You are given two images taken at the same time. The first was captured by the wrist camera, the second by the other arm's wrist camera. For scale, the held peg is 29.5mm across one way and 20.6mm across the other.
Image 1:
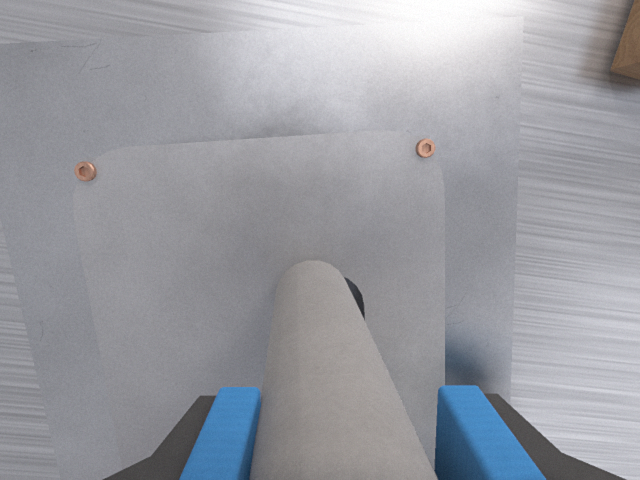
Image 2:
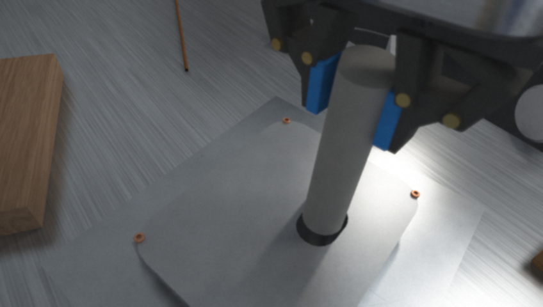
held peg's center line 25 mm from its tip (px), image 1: (325,345)

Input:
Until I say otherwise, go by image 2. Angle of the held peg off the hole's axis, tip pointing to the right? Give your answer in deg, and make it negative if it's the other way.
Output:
-1

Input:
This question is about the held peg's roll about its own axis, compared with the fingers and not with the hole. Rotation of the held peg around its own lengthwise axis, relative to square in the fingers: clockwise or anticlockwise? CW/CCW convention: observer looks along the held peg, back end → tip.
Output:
anticlockwise
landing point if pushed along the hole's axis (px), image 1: (318,307)
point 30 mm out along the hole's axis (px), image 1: (340,378)
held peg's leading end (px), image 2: (324,210)

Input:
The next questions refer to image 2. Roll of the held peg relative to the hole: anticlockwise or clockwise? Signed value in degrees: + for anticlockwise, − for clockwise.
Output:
22

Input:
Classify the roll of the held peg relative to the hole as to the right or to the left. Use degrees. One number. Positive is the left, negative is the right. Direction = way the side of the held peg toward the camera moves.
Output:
-22
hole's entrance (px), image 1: (328,323)

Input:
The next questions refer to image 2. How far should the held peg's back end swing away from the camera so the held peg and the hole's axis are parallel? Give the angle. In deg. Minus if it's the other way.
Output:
-2
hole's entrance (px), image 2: (322,221)
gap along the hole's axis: 1 mm
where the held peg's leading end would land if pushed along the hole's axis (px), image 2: (324,211)
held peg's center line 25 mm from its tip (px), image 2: (334,178)
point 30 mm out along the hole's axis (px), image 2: (333,184)
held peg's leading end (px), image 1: (319,308)
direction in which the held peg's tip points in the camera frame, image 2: [-0.08, 0.71, 0.70]

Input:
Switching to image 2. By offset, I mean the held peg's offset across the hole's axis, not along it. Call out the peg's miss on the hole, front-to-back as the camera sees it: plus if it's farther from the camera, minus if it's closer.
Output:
+6 mm

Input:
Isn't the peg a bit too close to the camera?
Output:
No

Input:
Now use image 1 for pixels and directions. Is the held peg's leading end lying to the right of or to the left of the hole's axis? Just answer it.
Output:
left

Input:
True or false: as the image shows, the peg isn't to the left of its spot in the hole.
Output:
False
